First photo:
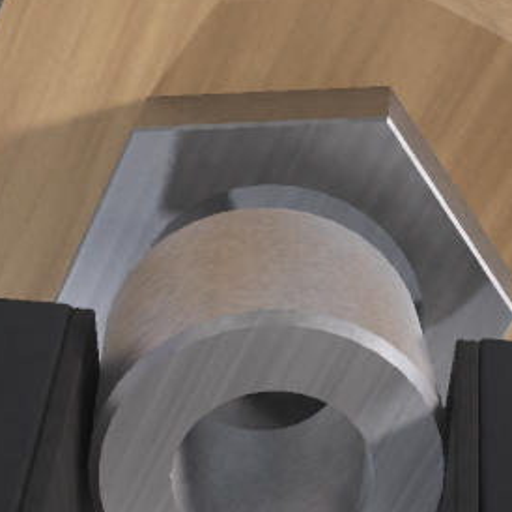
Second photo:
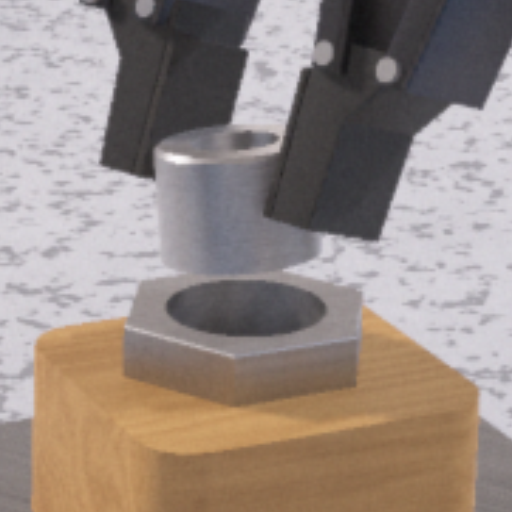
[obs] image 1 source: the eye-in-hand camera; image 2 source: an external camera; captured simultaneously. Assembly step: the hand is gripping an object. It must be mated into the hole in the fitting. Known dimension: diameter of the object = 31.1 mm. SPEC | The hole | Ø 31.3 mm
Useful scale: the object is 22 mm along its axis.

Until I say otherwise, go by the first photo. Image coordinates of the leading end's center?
(263, 355)
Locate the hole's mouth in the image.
(276, 324)
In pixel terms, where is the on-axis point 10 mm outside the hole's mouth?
(268, 369)
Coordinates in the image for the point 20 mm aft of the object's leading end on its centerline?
(271, 465)
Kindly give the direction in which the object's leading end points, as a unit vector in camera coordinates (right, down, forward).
[-0.08, -0.48, 0.88]
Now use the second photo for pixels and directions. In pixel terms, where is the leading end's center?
(241, 253)
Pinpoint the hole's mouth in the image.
(246, 307)
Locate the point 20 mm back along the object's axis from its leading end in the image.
(236, 151)
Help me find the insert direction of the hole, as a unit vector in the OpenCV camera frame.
[-0.05, 0.97, 0.22]
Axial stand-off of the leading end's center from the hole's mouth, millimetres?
11.7 mm
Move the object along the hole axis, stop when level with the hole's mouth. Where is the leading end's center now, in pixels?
(240, 311)
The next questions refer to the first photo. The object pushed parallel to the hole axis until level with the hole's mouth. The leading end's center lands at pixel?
(272, 304)
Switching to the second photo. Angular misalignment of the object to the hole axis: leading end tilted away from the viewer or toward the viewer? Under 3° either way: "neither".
toward
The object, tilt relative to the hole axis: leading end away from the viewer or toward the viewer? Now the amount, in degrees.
toward, 5°
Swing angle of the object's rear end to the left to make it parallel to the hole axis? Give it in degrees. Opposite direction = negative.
-5
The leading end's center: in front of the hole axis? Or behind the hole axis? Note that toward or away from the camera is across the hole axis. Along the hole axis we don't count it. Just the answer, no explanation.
in front
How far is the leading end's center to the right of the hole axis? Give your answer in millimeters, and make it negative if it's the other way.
-1.2
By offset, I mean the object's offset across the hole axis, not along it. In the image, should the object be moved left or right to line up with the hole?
Right
